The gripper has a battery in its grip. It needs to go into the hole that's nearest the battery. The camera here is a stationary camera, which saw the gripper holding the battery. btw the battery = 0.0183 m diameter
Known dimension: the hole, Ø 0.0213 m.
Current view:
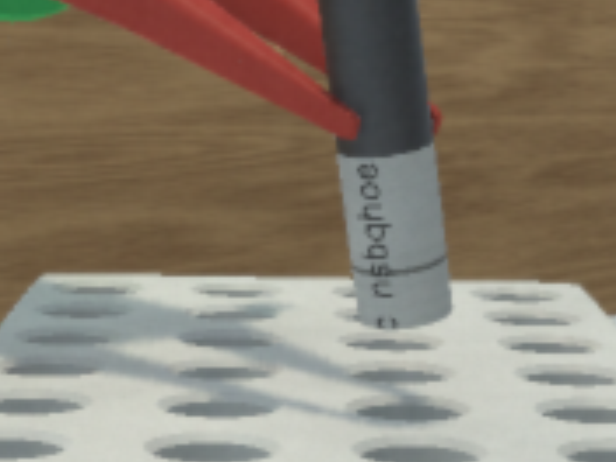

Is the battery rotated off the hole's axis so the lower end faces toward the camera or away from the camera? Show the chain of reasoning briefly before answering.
If it were straight, the battery would be seen about 81° from end-on
It's seen about 72° from end-on
Its upper end leans 81 - 72 = 9° toward the camera, so its lower end points away from the camera
Answer: away
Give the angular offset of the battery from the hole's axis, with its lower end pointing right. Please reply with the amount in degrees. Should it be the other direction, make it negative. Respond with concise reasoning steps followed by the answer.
Lower end at (405, 315)
50 mm back along its center line: (374, 61)
If it were straight, that would be at (413, 54)
The difference has a component of 37.6 px left
At about 5.35 px/mm, that's 37.6 / 5.35 = 7.0 mm
Its upper end leans asin(7.0 / 50) = 8° that way, so its lower end points right
Answer: +8
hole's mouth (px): (408, 407)
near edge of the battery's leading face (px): (406, 330)
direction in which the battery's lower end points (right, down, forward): [0.12, 0.94, 0.32]
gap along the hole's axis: 17.9 mm
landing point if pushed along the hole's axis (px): (403, 406)
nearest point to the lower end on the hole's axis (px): (410, 316)
